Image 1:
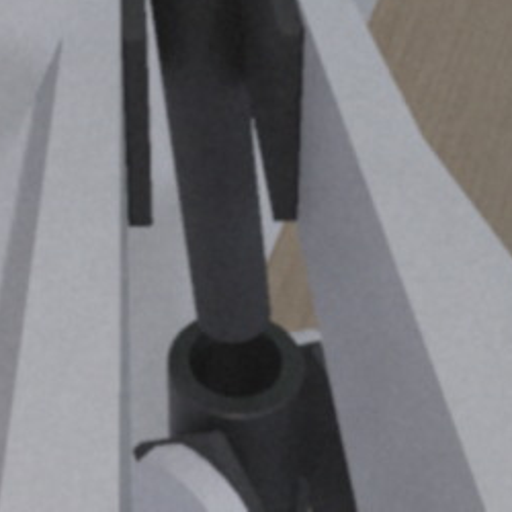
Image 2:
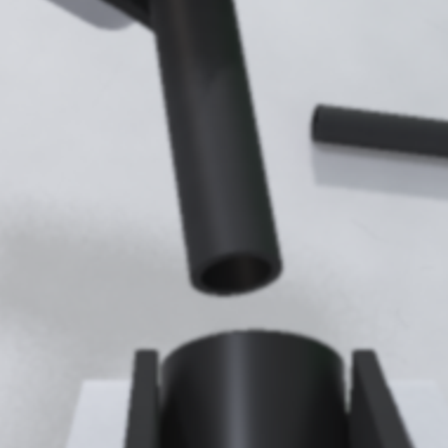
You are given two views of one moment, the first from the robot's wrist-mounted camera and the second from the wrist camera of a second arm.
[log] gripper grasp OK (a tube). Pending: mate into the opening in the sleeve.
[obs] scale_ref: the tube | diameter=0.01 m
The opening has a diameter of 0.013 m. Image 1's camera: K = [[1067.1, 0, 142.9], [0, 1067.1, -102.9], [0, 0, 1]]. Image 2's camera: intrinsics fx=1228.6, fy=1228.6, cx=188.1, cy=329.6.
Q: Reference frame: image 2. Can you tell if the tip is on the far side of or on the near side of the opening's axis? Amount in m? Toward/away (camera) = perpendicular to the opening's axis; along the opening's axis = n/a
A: 0.0009 m to the near side
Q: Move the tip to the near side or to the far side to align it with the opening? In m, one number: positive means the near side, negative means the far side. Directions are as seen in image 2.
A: -0.0009
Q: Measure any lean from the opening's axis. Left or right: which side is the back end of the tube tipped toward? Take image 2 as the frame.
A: Left
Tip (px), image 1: (233, 311)
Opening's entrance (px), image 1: (235, 359)
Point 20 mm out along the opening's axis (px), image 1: (236, 242)
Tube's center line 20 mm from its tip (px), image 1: (219, 196)
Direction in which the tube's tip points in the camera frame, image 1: [0.13, 0.88, 0.45]
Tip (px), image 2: (236, 274)
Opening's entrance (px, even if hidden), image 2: (252, 366)
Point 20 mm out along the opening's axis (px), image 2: (248, 197)
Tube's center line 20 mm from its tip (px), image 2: (210, 118)
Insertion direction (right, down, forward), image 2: [0.00, 0.91, -0.42]
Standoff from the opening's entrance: 0.0101 m
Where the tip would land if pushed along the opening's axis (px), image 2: (238, 363)
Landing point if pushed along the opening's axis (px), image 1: (232, 368)
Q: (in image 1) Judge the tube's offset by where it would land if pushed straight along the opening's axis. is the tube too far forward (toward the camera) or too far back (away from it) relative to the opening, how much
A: too far forward, 1.6 mm
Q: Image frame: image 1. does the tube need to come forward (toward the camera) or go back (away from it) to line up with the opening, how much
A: back, 1.6 mm
